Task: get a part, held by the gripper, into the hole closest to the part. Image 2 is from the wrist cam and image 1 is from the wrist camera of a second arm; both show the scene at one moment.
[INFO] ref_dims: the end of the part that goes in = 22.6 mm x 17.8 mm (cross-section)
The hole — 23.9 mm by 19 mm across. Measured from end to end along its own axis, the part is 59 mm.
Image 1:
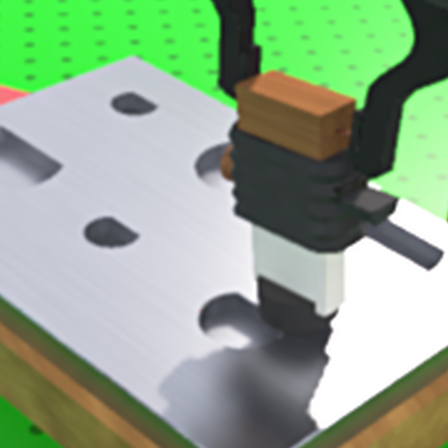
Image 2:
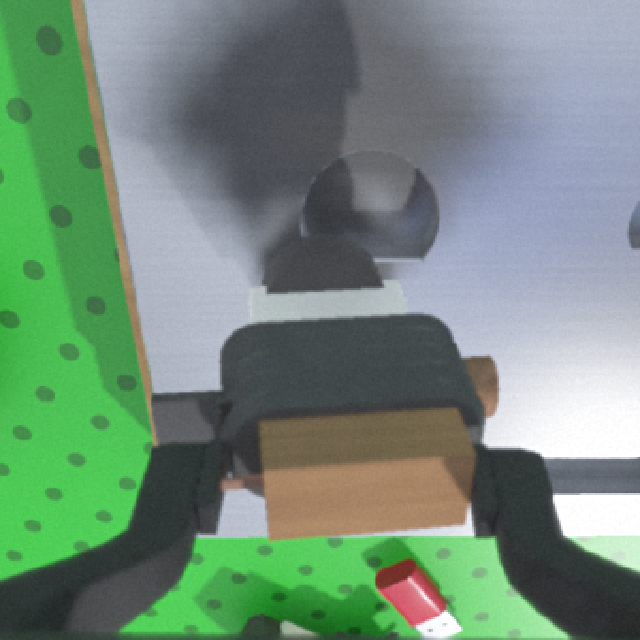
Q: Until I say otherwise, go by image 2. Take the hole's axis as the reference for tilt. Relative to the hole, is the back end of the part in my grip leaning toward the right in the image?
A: Yes

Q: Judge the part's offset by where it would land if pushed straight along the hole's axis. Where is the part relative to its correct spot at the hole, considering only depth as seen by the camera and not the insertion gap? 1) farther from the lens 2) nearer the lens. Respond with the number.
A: 1

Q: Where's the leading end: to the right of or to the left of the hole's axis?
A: Left
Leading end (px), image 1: (299, 310)
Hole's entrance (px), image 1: (243, 318)
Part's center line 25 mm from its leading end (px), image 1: (298, 226)
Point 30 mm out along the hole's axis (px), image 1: (246, 221)
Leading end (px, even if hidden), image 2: (321, 291)
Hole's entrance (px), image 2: (369, 221)
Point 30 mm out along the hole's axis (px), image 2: (378, 302)
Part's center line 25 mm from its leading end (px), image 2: (337, 361)
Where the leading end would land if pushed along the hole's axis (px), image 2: (321, 287)
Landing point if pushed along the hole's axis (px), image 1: (299, 314)
